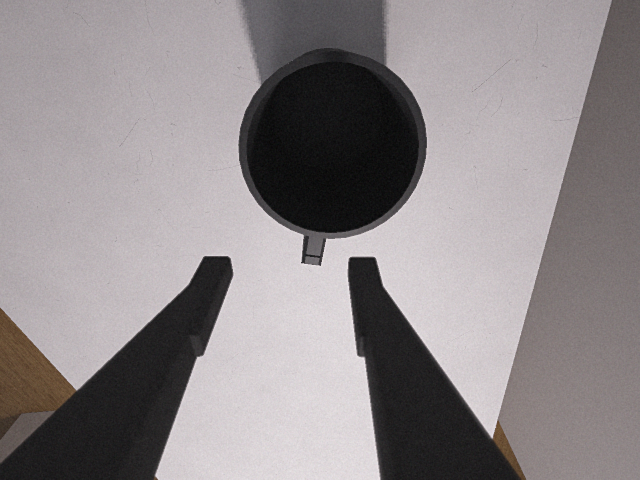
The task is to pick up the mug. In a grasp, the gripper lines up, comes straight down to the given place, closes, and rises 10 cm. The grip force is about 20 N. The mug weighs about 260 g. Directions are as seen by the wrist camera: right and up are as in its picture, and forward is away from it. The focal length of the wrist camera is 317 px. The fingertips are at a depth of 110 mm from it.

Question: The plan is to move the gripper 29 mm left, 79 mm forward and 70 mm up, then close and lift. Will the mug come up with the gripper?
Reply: Yes.

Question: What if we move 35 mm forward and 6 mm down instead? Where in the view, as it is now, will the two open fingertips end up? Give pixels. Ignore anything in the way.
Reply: (253, 273) and (341, 273)

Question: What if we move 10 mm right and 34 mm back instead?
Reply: (233, 277) and (400, 278)

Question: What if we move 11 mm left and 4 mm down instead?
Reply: (199, 277) and (315, 278)

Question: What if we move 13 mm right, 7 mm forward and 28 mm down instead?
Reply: (272, 339) and (380, 339)
